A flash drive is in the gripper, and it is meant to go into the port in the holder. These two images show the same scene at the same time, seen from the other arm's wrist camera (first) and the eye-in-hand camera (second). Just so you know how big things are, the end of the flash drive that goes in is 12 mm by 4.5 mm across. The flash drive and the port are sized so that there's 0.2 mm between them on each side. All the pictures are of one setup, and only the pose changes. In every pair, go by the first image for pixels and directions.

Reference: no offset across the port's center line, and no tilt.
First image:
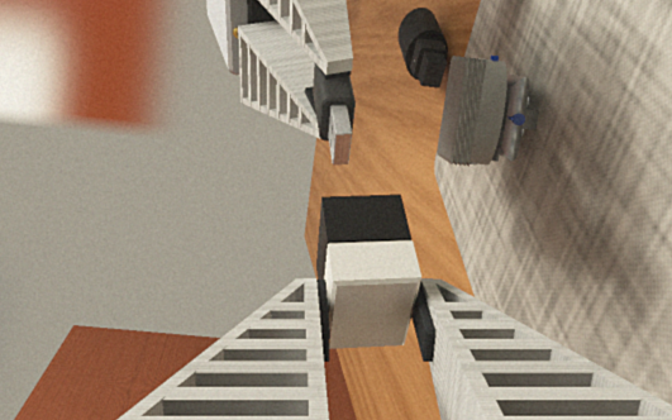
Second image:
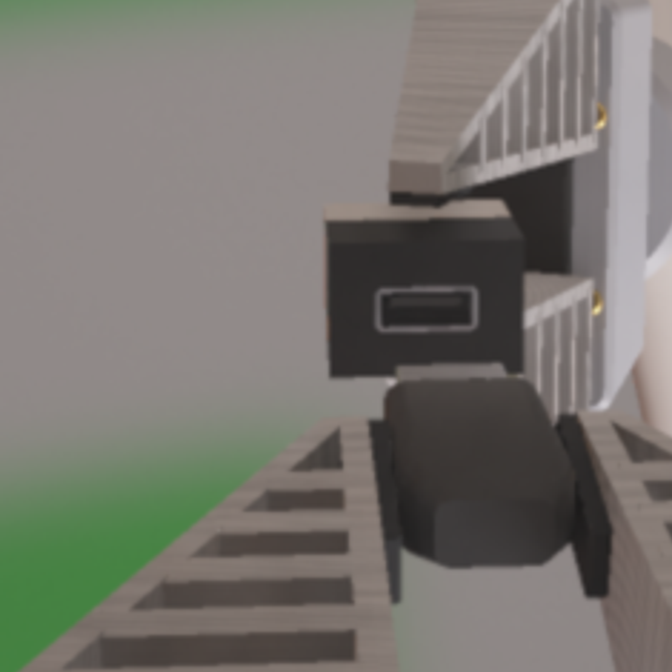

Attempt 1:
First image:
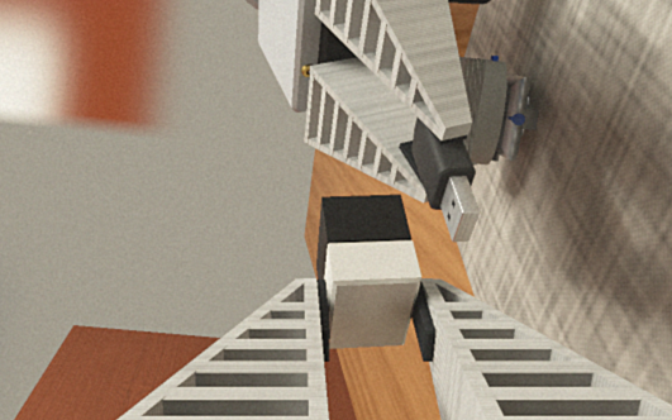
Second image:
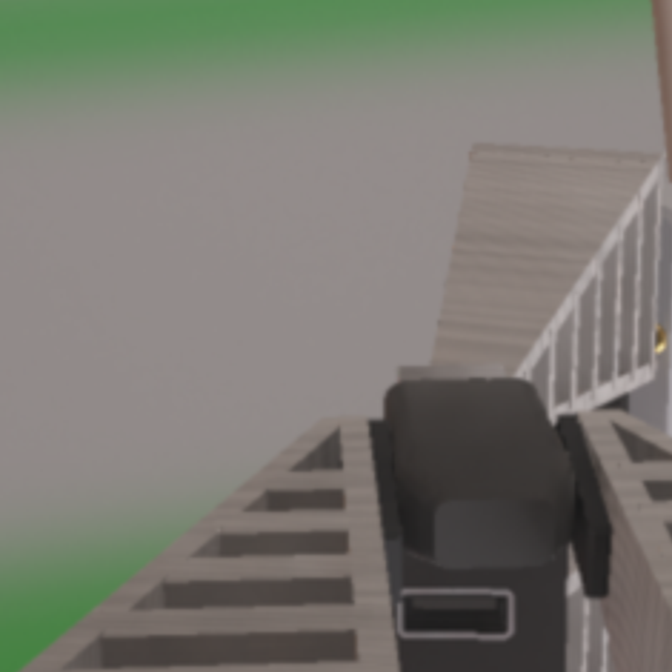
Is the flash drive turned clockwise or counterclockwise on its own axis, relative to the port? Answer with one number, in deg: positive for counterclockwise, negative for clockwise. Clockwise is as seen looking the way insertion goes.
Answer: 1

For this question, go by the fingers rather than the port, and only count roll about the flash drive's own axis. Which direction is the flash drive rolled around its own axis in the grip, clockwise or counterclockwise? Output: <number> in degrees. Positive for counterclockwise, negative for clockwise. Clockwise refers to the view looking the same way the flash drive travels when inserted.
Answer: 0

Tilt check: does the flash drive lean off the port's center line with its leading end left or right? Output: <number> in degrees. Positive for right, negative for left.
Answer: 2

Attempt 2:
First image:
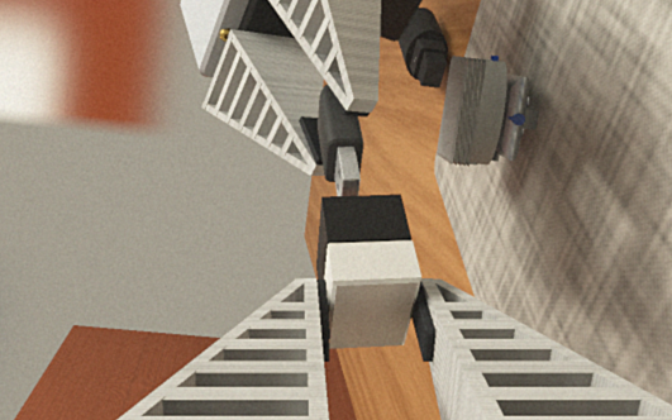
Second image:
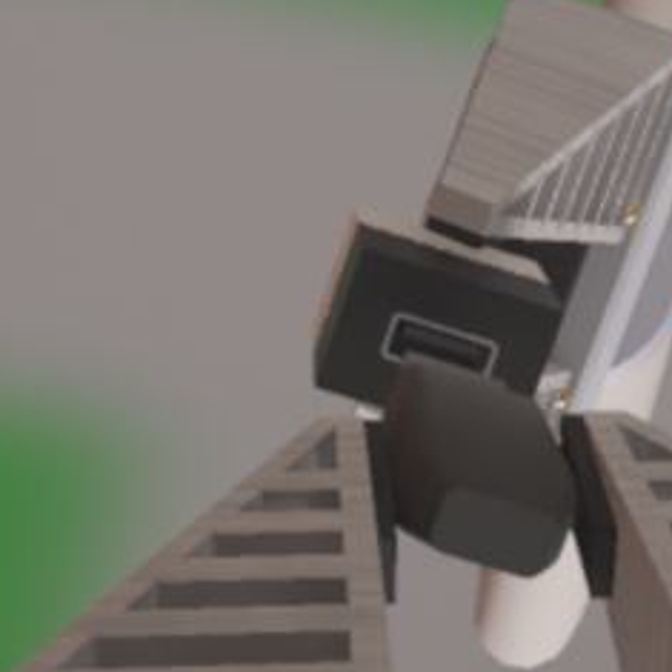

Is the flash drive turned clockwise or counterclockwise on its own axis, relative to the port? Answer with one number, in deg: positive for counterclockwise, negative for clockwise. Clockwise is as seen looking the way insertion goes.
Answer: 0

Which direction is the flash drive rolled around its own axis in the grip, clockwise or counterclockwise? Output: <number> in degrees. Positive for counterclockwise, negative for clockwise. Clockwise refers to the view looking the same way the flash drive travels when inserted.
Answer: -19

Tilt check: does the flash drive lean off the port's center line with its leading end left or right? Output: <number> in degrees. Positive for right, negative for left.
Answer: 0

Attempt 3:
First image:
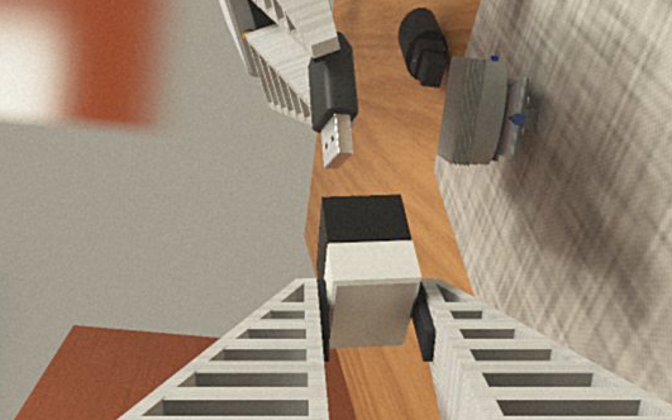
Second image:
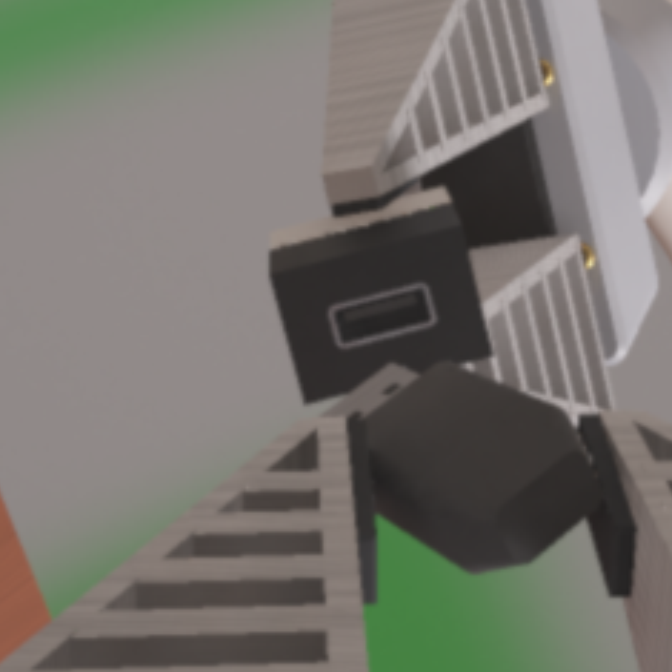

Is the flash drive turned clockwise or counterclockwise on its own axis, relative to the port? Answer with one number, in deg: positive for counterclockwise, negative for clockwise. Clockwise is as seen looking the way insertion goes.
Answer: 14

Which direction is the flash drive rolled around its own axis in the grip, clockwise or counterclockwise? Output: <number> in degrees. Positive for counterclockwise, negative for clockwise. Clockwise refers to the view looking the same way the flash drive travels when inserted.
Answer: 28

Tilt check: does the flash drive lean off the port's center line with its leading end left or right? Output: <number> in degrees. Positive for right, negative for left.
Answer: -4

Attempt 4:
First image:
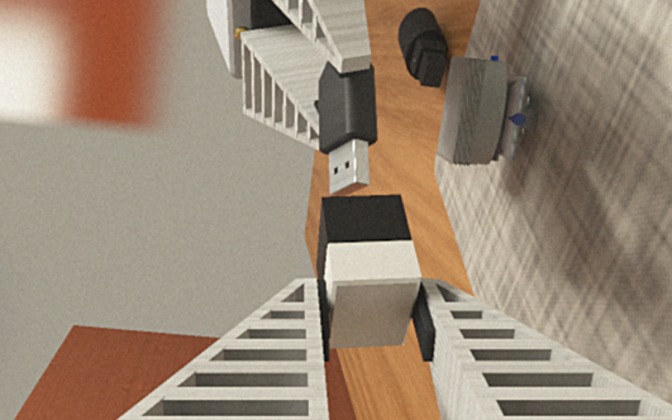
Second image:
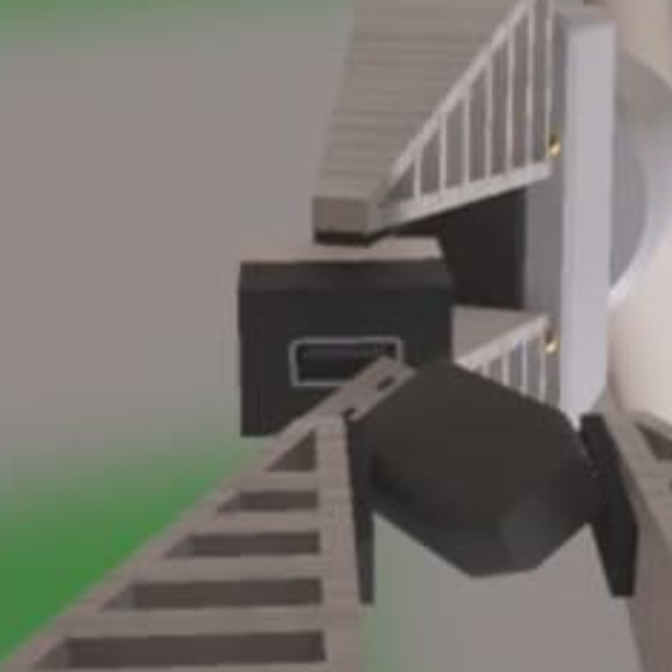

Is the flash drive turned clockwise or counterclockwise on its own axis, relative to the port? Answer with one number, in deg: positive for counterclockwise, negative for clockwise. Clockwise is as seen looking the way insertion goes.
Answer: 28

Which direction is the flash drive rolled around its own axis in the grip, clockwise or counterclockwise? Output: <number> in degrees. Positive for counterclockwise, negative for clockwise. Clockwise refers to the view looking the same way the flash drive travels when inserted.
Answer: 29

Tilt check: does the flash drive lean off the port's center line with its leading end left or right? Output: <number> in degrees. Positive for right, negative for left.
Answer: -8
